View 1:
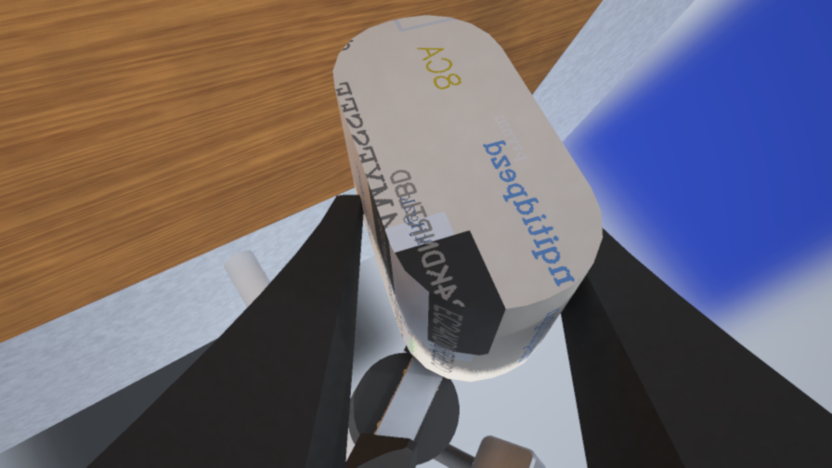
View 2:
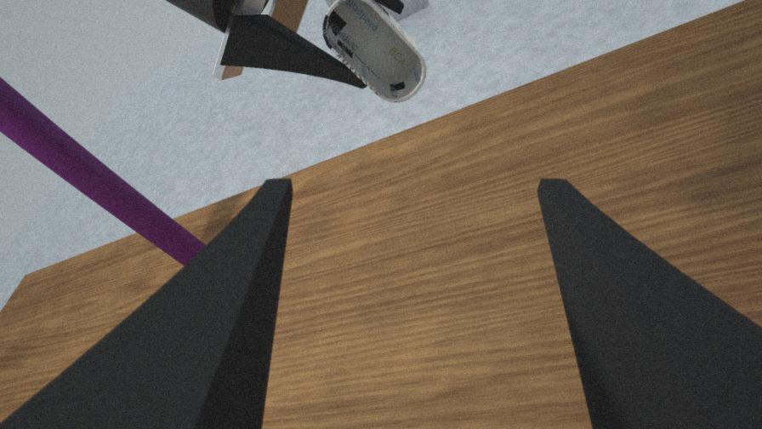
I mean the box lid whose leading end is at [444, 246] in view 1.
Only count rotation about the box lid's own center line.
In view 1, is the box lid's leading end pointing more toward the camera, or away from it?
Away

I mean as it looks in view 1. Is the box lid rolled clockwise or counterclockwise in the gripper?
Counterclockwise

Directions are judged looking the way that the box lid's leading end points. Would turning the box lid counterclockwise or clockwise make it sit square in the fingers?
Clockwise

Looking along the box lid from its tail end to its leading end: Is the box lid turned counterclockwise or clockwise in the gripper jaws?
Counterclockwise
